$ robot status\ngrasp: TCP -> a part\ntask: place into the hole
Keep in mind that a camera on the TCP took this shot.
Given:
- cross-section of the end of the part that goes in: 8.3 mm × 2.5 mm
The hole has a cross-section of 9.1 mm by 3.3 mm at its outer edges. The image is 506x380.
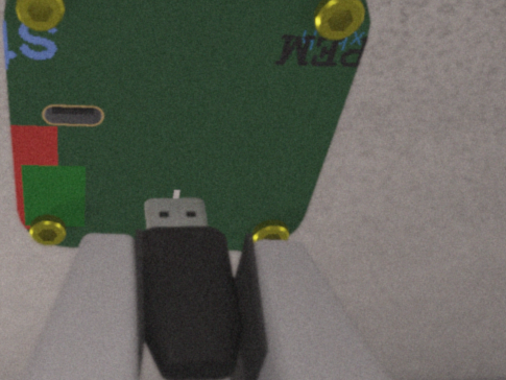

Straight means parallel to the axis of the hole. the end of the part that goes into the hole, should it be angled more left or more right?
right
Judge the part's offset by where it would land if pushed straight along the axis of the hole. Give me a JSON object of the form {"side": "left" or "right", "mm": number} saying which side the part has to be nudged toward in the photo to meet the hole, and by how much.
{"side": "left", "mm": 14.4}
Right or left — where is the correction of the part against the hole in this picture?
Left
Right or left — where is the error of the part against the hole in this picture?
Right
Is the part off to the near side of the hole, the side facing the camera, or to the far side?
near
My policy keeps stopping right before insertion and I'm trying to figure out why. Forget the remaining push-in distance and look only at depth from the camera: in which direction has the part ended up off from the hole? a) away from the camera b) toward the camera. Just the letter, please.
b
